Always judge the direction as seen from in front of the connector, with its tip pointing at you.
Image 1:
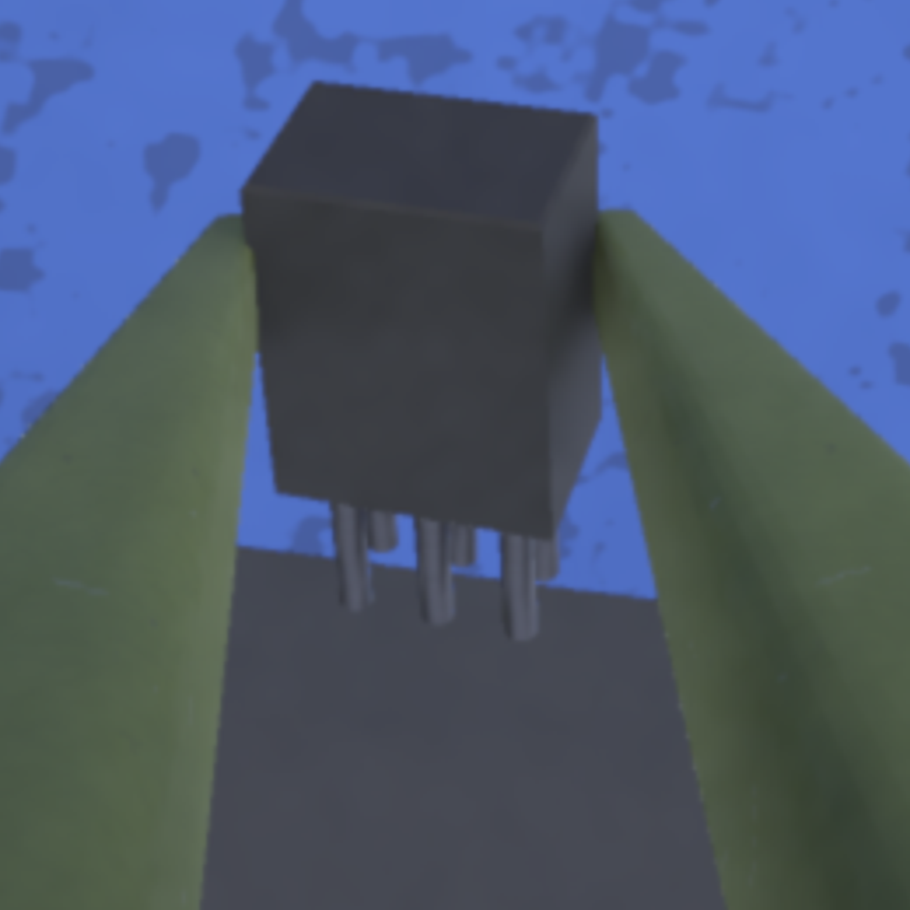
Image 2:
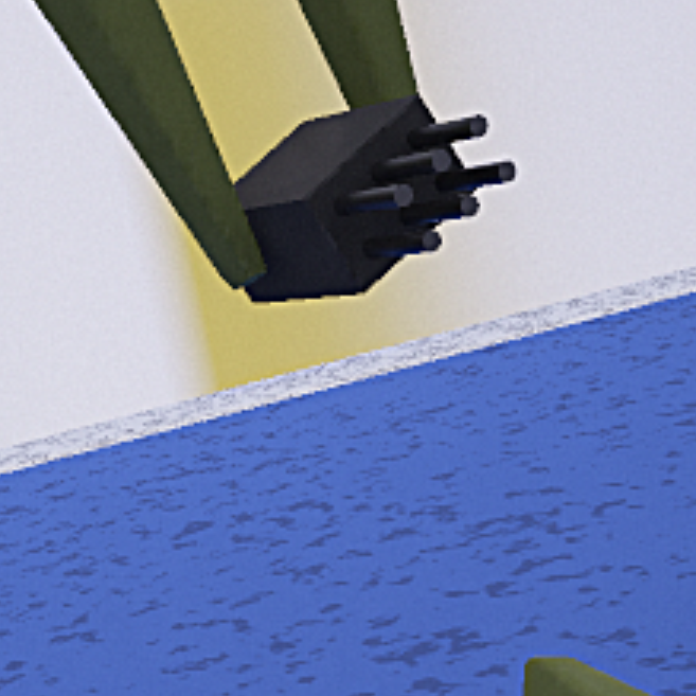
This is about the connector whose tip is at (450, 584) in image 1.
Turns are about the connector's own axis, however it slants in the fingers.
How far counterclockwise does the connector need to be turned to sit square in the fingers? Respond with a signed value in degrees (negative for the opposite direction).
-19
